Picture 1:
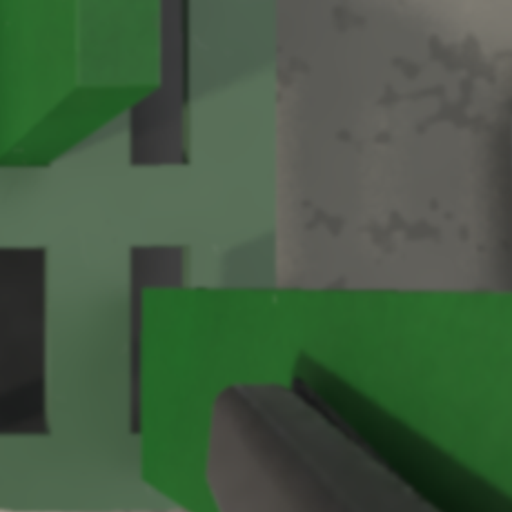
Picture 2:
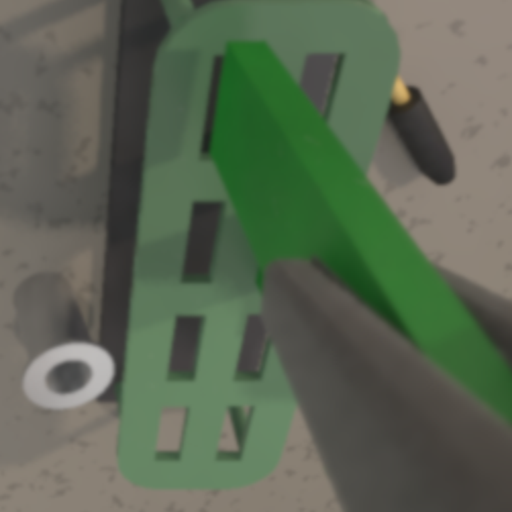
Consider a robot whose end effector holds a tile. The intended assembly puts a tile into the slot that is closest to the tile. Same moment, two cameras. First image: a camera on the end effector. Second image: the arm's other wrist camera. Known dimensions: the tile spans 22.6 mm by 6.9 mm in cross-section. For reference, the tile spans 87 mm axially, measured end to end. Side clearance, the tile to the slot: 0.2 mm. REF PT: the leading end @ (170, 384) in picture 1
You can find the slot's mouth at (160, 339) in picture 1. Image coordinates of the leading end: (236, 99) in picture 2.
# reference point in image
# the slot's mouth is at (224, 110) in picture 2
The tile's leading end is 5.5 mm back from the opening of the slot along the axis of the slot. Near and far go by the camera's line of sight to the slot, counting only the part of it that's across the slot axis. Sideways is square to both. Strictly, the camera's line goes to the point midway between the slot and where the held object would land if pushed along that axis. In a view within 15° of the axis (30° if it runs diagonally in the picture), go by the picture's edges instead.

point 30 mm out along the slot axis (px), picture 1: (239, 343)
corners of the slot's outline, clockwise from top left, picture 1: (130, 245), (189, 245), (190, 433), (130, 434)
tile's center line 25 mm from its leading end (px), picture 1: (233, 403)
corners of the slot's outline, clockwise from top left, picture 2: (214, 54), (253, 54), (234, 161), (198, 161)
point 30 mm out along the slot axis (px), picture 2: (262, 197)
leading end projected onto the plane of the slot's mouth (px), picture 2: (229, 86)
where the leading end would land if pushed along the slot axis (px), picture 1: (158, 381)

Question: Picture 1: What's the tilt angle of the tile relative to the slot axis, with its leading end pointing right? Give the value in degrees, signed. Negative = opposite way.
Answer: 1

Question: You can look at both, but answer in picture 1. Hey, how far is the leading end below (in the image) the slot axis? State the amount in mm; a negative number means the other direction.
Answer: 5

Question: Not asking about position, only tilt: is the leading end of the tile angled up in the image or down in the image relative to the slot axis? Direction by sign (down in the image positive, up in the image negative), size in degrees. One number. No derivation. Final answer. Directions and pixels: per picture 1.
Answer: -2

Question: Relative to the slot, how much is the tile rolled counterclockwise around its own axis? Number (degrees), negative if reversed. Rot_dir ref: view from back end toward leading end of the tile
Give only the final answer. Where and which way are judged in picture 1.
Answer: 0
